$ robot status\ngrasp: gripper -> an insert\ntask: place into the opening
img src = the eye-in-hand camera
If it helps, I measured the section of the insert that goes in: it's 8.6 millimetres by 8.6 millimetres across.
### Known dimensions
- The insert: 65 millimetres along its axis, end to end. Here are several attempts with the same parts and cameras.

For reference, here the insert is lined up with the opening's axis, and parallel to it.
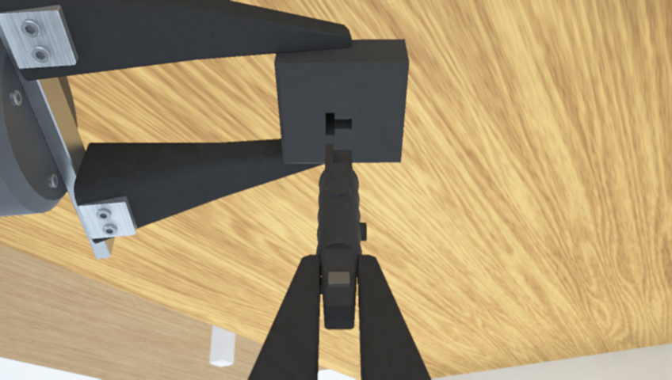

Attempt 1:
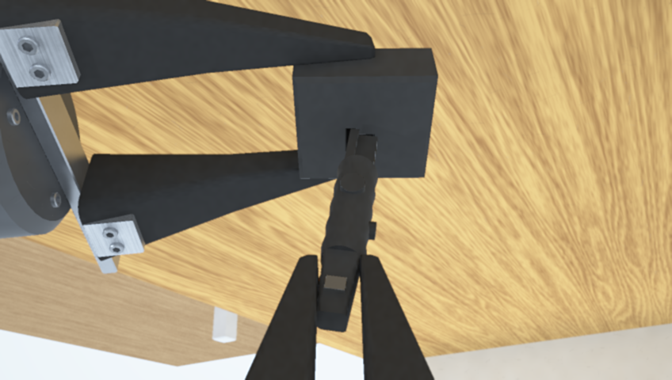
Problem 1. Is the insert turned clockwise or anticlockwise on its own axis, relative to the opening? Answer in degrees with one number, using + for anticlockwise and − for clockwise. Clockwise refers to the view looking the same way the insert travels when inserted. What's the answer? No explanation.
0.0

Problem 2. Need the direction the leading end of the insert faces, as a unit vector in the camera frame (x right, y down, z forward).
[0.16, -0.74, 0.65]
